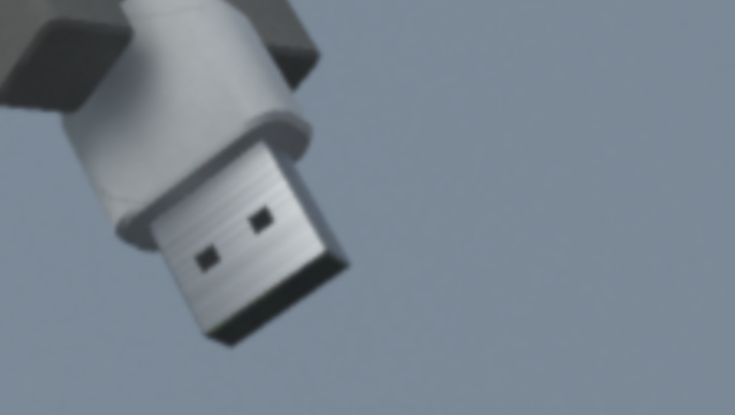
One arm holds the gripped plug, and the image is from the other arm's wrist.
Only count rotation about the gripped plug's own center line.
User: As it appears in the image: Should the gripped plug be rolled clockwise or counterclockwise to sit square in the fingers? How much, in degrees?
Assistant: counterclockwise, 21.5 deg
